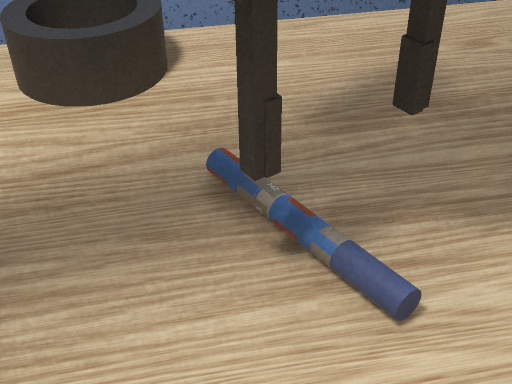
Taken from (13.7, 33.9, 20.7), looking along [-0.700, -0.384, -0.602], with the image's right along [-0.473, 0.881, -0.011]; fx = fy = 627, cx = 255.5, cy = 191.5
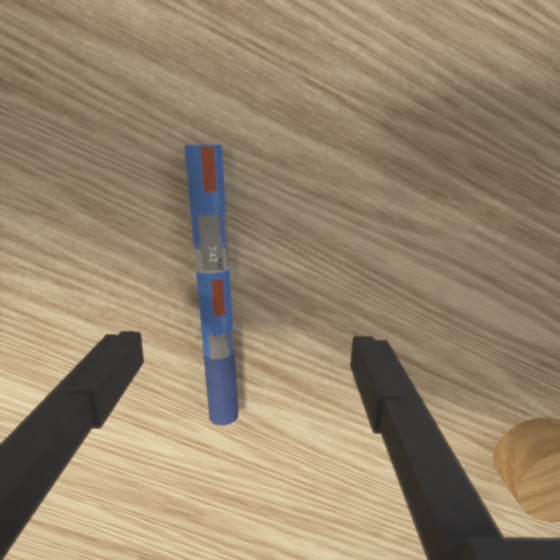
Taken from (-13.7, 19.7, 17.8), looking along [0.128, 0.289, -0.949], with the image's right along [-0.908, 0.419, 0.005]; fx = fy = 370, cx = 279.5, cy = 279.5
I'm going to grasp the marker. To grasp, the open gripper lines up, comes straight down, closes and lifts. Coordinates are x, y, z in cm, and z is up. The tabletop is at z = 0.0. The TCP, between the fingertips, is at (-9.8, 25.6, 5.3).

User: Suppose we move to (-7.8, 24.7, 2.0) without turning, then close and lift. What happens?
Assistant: The fingers miss it, and close on air.

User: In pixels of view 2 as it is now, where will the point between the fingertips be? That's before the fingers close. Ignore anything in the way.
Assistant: (206, 315)

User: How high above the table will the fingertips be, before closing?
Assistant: 2.0 cm
